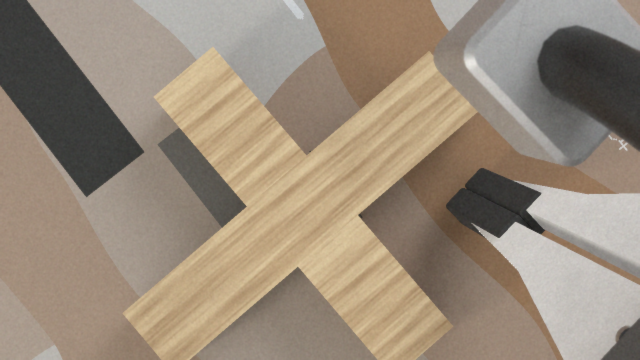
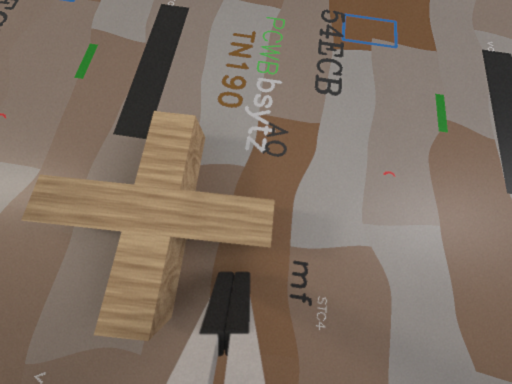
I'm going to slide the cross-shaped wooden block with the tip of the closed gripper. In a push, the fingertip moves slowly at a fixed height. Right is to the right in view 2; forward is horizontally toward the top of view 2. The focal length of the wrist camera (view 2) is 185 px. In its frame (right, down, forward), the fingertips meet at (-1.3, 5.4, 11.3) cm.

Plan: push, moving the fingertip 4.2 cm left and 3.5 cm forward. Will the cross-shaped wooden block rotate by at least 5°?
No
